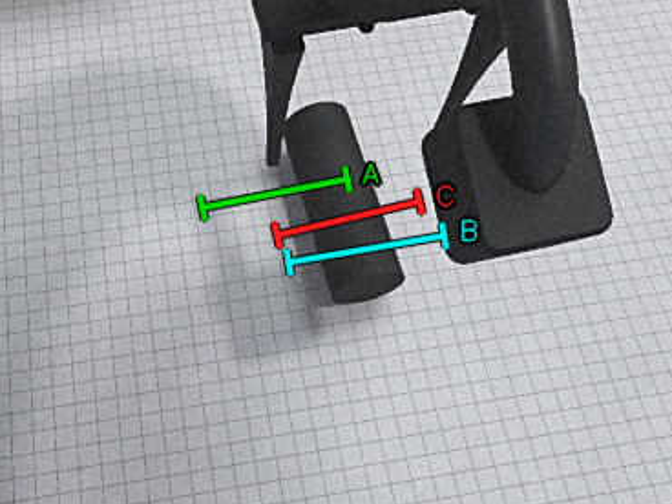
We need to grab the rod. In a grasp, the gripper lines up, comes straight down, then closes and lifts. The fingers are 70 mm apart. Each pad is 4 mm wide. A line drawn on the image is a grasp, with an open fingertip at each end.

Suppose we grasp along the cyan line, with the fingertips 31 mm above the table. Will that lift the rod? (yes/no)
no
